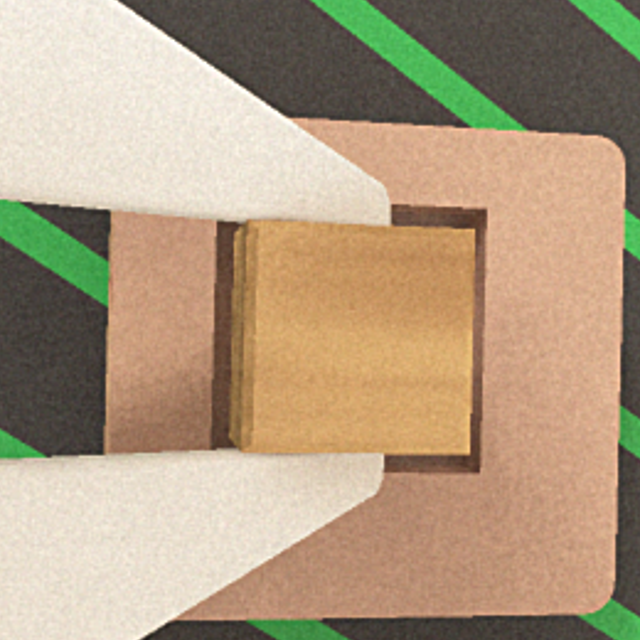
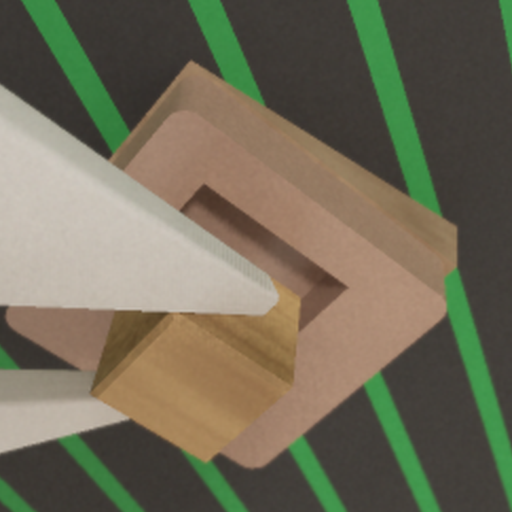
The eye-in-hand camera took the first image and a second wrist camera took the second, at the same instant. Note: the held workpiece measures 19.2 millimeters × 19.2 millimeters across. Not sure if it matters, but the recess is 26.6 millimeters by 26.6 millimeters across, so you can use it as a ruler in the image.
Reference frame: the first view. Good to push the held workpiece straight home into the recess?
Yes. It's lined up and straight, so slide it straight in.
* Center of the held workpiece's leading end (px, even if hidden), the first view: (333, 338)
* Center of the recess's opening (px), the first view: (351, 337)
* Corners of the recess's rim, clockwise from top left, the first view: (217, 195), (487, 208), (480, 473), (209, 472)
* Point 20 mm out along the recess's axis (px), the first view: (380, 338)
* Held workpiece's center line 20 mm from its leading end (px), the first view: (360, 338)
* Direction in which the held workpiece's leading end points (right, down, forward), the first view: [-0.24, -0.01, 0.97]
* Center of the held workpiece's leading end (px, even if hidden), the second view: (208, 298)
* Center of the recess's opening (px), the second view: (223, 292)
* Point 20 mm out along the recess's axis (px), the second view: (206, 382)
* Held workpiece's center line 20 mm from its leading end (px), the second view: (190, 390)
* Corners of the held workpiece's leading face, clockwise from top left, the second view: (195, 226), (292, 294), (220, 362), (125, 301)
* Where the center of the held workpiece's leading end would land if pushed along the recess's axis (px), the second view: (211, 285)
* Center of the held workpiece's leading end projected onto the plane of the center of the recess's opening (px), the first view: (329, 338)
